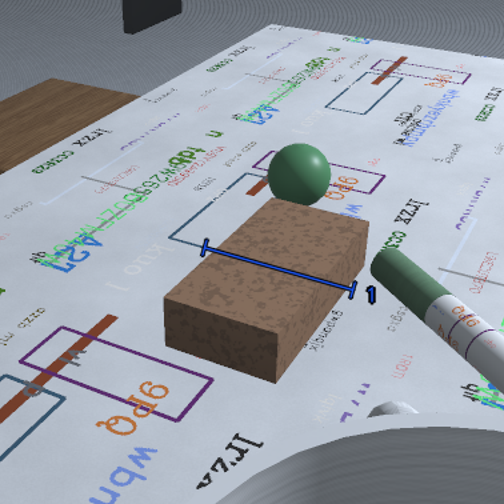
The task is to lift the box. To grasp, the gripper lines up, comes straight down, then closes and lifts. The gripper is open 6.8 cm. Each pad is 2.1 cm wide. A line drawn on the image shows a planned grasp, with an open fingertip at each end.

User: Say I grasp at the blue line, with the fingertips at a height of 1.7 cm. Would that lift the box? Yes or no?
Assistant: Yes
